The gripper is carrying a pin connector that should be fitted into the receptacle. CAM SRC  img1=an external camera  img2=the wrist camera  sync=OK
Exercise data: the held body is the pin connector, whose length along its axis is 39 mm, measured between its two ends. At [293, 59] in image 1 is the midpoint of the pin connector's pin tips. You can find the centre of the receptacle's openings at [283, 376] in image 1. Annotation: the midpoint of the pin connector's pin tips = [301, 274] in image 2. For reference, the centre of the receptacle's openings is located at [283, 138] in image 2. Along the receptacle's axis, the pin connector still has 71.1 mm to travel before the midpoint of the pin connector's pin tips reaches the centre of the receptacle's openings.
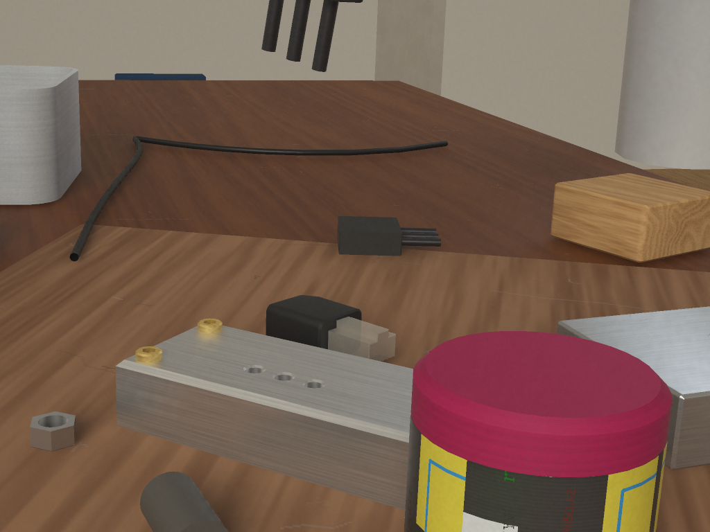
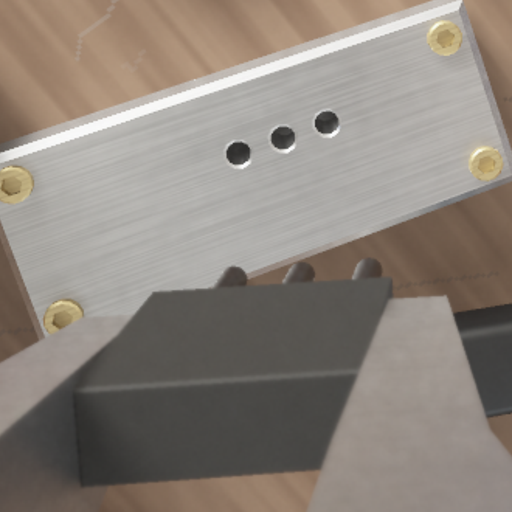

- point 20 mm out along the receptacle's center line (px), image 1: [285, 292]
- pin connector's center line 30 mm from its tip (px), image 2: [245, 384]
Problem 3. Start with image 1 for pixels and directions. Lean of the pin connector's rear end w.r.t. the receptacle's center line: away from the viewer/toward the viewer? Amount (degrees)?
toward, 5.8 deg
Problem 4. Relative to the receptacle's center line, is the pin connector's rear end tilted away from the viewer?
no
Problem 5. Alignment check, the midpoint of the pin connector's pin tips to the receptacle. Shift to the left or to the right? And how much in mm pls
left, 0.6 mm
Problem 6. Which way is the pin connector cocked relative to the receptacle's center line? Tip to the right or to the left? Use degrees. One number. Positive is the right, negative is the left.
-8.4
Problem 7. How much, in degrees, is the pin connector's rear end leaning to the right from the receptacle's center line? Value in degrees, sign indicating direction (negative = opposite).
8.4
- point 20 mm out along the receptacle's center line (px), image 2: [281, 161]
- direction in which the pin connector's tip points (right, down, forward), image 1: [-0.19, 0.91, 0.36]
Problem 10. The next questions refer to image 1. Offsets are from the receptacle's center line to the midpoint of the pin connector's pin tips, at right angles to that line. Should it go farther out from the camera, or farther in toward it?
Farther in toward the camera, 4.8 mm.
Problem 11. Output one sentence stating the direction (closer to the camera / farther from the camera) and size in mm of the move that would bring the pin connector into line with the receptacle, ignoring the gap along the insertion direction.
Move it 4.8 mm closer to the camera.
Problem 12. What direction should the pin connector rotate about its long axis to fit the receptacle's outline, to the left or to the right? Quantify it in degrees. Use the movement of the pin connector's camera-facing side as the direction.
right, 14.8 deg
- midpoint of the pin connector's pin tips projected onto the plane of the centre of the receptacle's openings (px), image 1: [286, 368]
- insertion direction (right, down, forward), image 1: [-0.04, 0.96, 0.28]
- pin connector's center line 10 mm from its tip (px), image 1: [301, 13]
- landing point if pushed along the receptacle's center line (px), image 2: [302, 157]
